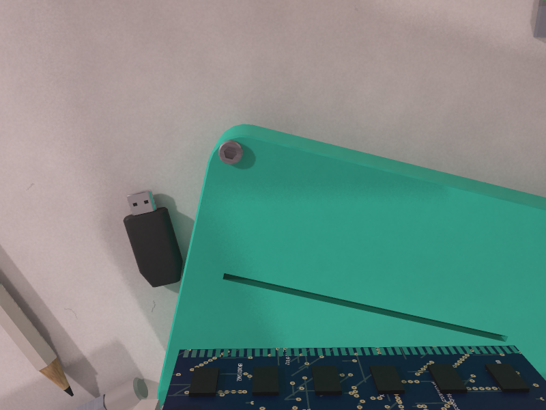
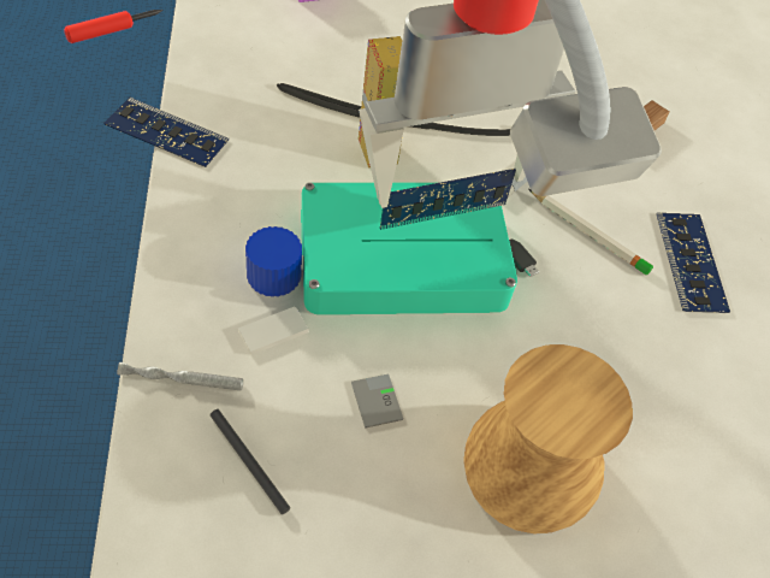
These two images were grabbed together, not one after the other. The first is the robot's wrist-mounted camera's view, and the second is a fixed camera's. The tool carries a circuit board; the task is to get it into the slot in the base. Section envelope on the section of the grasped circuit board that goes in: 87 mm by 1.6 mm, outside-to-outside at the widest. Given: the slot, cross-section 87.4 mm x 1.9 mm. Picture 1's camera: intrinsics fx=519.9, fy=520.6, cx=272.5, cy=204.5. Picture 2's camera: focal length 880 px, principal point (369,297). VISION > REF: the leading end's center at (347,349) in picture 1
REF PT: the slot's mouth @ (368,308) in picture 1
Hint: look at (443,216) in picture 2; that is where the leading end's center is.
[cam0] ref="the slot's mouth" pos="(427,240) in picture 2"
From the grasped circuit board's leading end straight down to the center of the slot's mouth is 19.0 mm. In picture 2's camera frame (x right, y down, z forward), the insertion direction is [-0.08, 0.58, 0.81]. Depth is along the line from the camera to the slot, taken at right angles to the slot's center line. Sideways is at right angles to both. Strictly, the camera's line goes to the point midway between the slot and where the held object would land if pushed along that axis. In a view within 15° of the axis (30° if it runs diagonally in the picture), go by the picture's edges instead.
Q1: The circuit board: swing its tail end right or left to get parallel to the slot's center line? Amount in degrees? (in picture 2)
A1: 0 degrees
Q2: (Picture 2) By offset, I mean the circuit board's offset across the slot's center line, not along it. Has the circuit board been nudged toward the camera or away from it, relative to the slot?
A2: Away from it
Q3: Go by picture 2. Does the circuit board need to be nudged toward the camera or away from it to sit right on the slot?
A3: Toward it
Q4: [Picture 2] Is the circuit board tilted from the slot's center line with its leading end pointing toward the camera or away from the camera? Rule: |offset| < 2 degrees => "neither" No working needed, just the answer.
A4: neither
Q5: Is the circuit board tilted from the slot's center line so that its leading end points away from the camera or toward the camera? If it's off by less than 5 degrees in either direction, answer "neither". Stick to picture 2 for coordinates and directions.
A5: neither
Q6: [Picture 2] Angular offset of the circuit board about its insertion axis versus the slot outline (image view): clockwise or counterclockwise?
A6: counterclockwise
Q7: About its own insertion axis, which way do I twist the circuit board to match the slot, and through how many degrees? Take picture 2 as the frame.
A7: Clockwise, through 14 degrees.
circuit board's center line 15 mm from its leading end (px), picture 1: (358,384)
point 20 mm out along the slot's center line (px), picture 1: (383,343)
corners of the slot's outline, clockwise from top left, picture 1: (230,274), (502,335), (500,340), (228,280)
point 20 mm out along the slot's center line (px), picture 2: (432,220)
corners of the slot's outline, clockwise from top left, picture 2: (364,239), (489,239), (490,241), (364,241)
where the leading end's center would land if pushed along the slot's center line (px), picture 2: (439,235)
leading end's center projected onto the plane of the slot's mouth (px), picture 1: (337,315)
